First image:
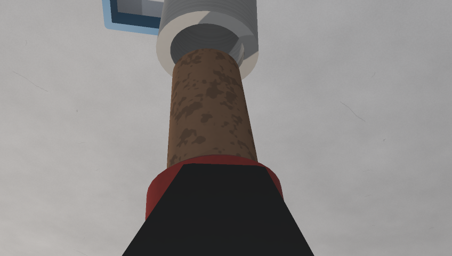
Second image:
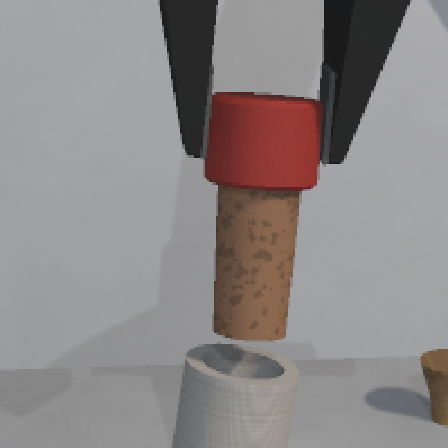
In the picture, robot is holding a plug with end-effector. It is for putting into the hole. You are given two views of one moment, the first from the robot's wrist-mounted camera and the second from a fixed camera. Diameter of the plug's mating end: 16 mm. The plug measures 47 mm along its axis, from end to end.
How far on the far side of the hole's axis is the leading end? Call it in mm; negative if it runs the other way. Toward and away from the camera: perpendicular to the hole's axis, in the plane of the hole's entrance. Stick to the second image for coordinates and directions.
0

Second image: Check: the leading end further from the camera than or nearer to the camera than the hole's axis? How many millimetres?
0 mm

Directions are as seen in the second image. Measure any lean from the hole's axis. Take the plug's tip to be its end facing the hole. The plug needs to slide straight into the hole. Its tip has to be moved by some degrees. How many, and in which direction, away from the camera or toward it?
5 degrees, away from the camera.

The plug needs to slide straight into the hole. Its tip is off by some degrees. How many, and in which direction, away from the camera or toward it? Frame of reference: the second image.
5 degrees, toward the camera.

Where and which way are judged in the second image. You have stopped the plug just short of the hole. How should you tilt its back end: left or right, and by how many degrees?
Right, 5°

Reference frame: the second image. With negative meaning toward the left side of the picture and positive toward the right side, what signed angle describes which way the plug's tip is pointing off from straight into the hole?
+5°
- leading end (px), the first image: (206, 75)
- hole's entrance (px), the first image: (207, 53)
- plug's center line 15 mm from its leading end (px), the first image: (209, 127)
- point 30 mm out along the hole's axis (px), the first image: (199, 166)
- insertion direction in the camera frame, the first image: [0.02, -0.79, 0.62]
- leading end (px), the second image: (249, 332)
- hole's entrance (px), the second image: (242, 364)
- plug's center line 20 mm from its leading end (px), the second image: (256, 232)
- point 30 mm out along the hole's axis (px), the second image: (265, 218)
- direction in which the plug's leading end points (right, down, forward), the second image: [-0.07, 0.99, 0.11]
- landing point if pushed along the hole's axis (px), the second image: (244, 364)
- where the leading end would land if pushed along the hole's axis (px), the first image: (207, 54)

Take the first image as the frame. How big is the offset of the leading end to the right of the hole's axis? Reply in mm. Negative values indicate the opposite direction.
0
